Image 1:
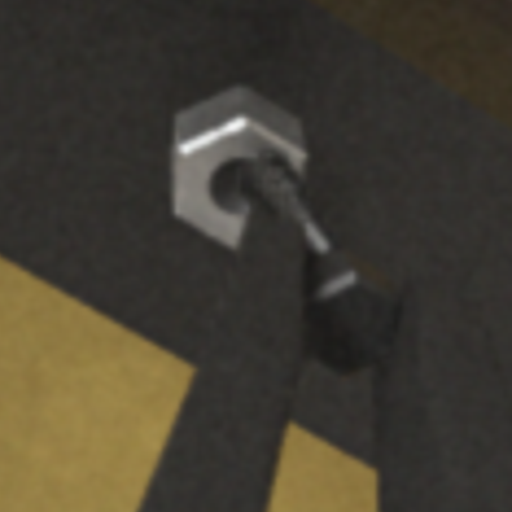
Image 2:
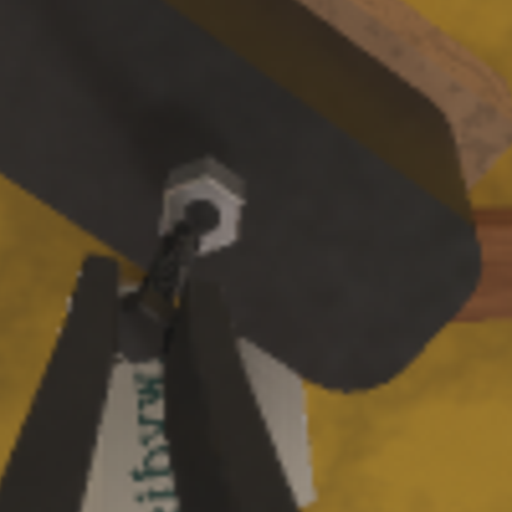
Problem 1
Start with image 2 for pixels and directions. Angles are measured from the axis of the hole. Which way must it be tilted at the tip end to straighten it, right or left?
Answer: left
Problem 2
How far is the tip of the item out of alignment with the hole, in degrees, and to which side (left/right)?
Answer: 9 degrees, right
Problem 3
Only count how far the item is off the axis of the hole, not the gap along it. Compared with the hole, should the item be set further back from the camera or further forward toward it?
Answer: Further forward
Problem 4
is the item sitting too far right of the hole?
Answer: no
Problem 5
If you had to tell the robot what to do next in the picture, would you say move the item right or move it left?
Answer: I'd say move it right.
